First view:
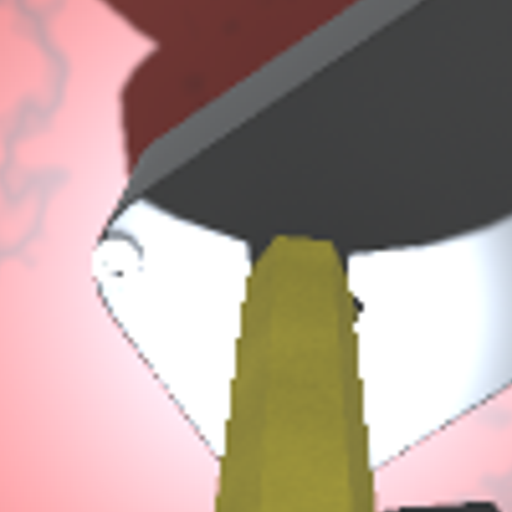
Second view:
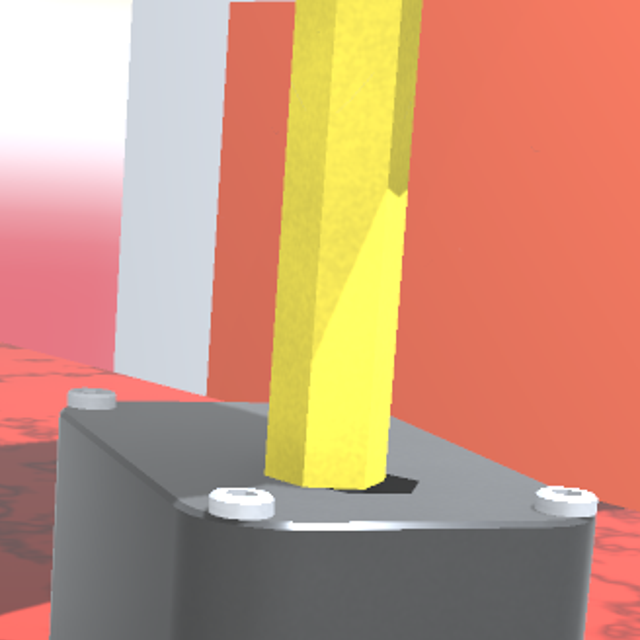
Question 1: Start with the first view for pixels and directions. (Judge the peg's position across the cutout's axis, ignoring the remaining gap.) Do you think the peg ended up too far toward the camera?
Yes
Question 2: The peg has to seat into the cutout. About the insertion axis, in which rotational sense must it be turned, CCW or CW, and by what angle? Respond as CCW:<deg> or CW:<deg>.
CCW:11
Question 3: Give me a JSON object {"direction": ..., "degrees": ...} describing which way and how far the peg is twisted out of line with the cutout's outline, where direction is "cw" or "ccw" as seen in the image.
{"direction": "cw", "degrees": 11}
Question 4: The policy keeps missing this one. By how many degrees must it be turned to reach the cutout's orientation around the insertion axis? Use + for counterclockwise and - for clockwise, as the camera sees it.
11°
